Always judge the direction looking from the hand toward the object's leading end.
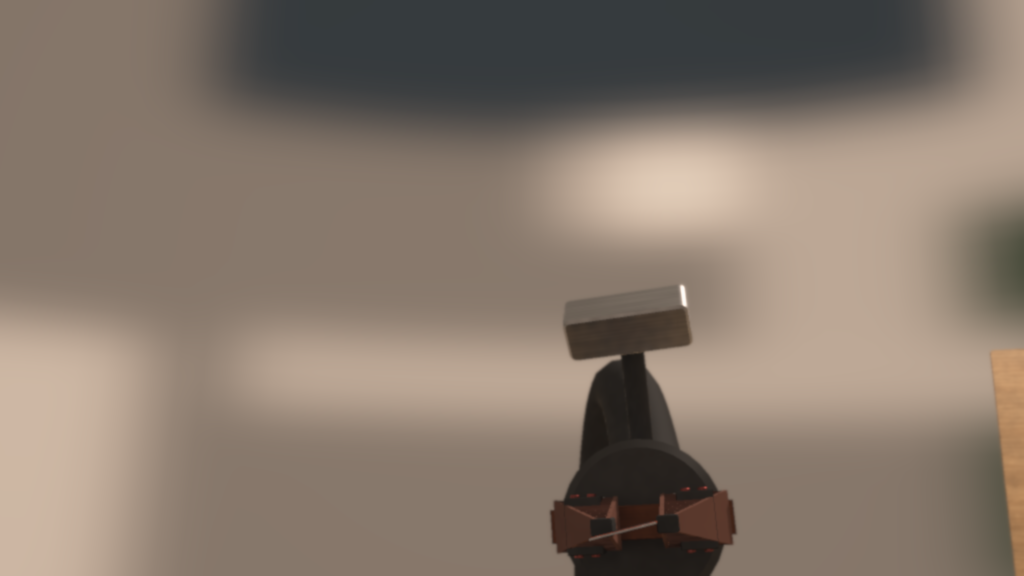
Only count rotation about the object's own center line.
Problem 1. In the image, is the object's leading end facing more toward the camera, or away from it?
Toward

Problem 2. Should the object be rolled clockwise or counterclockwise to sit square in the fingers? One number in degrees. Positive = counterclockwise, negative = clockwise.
11

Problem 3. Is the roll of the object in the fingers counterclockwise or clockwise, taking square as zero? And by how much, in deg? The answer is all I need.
Clockwise, 11°
